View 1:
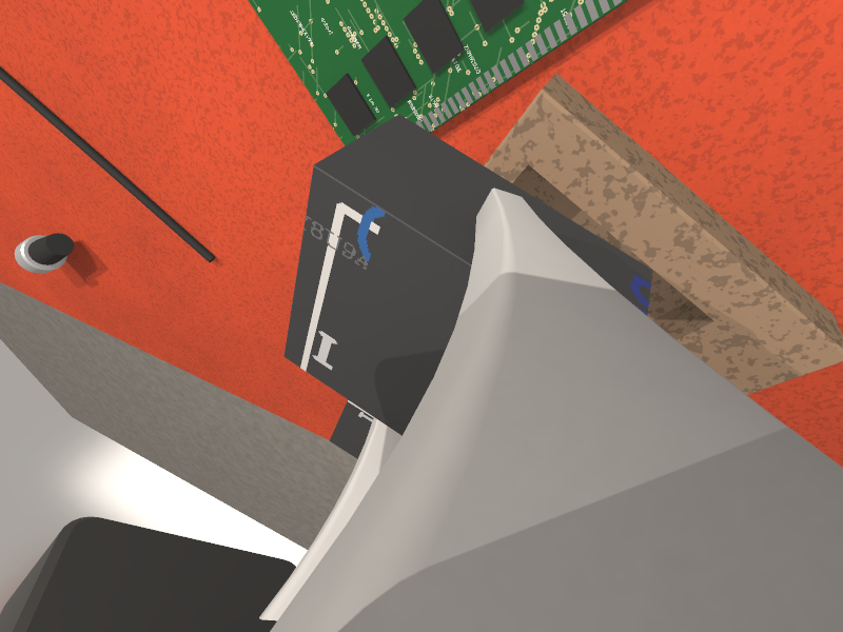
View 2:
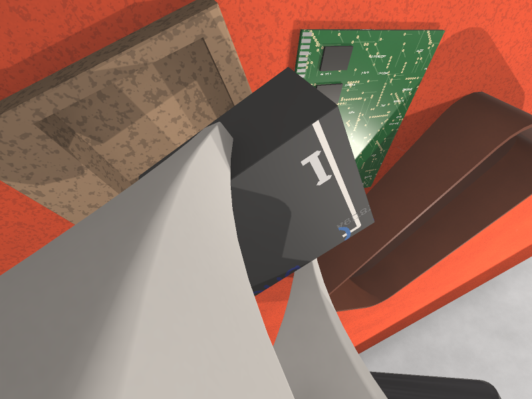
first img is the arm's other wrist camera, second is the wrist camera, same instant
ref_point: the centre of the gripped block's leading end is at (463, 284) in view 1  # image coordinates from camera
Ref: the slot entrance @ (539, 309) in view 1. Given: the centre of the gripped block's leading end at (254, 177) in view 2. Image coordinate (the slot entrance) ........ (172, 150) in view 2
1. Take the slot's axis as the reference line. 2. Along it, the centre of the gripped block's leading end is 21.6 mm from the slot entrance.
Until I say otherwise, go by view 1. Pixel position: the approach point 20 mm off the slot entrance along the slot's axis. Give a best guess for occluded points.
(520, 362)
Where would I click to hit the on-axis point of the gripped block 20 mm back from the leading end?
(420, 350)
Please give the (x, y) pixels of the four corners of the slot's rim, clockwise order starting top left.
(528, 164), (714, 321), (546, 405), (412, 300)
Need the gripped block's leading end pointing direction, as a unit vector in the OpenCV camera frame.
[0.44, -0.61, 0.67]
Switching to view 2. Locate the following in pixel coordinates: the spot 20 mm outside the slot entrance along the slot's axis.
(178, 187)
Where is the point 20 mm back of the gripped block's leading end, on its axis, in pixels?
(278, 222)
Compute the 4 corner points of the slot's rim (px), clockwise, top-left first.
(33, 124), (203, 37), (263, 167), (153, 222)
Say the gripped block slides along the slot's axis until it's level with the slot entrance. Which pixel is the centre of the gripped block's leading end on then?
(237, 141)
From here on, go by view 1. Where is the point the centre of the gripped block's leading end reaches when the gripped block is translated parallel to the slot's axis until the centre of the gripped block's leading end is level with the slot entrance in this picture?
(494, 234)
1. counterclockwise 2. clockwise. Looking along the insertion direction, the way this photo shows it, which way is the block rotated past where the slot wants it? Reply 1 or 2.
1
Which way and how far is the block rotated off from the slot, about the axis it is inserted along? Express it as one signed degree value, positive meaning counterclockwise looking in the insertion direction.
+9.2°
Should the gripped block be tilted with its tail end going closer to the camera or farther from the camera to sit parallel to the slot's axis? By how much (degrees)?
closer, 0.9°
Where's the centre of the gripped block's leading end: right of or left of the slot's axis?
left
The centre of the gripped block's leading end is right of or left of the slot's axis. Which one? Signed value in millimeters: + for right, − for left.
-17.4
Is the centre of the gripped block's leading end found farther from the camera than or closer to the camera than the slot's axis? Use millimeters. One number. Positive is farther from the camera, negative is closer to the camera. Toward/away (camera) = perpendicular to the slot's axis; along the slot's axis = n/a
-15.3
